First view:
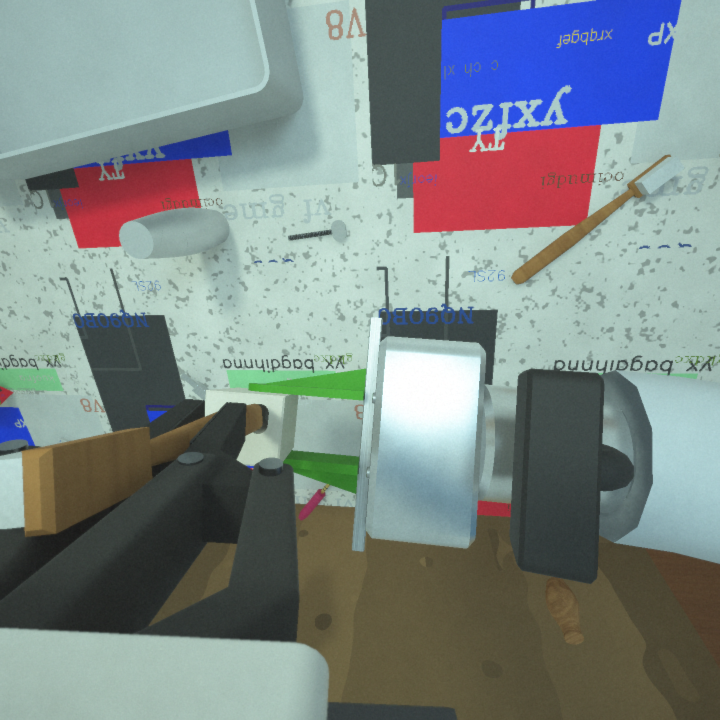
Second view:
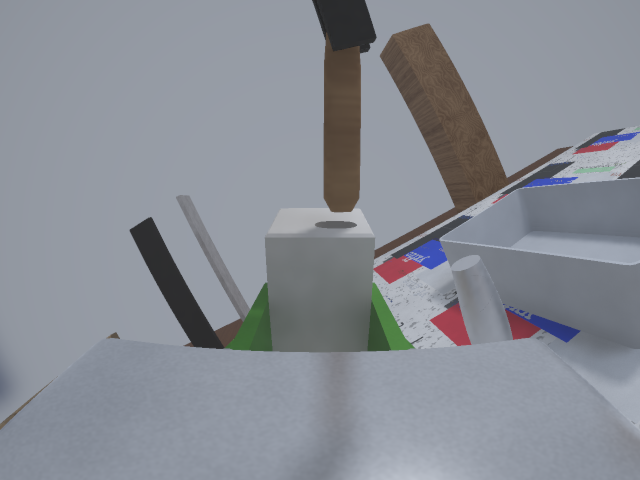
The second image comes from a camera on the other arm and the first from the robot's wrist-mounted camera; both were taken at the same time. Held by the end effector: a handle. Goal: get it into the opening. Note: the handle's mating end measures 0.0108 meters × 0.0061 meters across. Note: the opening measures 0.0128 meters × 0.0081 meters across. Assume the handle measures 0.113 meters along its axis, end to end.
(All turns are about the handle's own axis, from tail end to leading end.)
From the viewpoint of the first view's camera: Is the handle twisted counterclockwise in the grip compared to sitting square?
yes
